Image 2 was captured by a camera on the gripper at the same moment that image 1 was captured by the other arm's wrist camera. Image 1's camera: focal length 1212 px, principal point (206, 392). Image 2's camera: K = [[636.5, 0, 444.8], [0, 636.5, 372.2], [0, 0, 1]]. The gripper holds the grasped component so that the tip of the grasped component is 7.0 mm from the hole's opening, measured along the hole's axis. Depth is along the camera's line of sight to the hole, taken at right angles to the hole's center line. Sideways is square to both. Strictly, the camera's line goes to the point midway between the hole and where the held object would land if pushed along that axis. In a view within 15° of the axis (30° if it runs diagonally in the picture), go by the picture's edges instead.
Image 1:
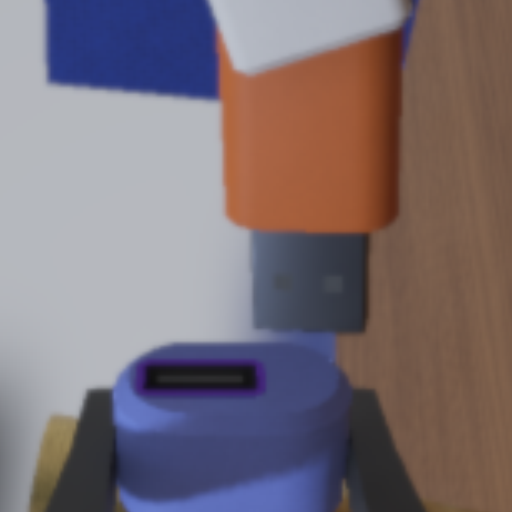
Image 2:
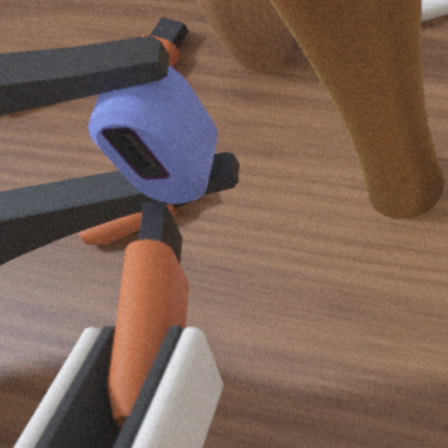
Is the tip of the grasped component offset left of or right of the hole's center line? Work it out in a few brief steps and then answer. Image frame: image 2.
Tip at (163, 220), hole at (136, 154)
Gap along the axis ≈ 7.0 mm
Pushed straight in, it lands at (170, 193)
Its miss has a component of 42.5 px right
Scale that way ≈ 5.44 px/mm
Offset = 42.5 / 5.44 = 7.8 mm
Final answer: right

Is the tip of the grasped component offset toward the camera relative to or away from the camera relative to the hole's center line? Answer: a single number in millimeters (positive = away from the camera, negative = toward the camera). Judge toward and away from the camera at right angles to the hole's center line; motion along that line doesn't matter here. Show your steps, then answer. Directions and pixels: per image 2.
Image 2: tip at (163, 220), hole at (136, 154)
Image 1: tip at (311, 324), hole at (200, 377)
Let g be the gap along the axis, d the offset away from image 2's camera, and s the offset to the right in image 2
s ≈ 7.8 mm
In image 2 it looks 10.9 mm out along the axis: 0.81 g + 0.59 d - 0.02 s = 10.9
In image 1 it looks 5.7 mm out along the axis: 0.81 g - 0.38 d + 0.45 s = 5.7
Solving: g = 7.0 mm, d = 9.1 mm
Final answer: 9.1

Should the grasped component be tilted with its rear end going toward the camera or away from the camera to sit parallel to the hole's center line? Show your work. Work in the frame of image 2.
If it were straight, the grasped component would be seen about 58° from end-on
It's seen about 50° from end-on
Its rear end leans 58 - 50 = 8° toward the camera, so its tip points away from the camera
Final answer: away

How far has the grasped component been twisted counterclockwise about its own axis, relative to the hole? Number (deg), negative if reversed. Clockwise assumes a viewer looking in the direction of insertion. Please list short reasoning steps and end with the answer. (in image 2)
Across its tip, its midline runs from (152, 220) to (174, 219)
Matched to the hole, that would run from (153, 222) to (173, 218)
So it's rolled about 13° clockwise
Final answer: -13
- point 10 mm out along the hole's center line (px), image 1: (200, 302)
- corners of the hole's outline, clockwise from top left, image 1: (145, 364), (256, 364), (257, 391), (143, 391)
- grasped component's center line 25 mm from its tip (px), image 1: (310, 93)
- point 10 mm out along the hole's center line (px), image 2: (125, 195)
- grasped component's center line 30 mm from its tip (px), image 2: (151, 342)
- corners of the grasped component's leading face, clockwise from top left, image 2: (142, 201), (165, 200), (183, 238), (161, 239)
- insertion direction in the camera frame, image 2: [0.04, -0.92, 0.39]
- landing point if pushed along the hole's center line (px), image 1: (307, 376)
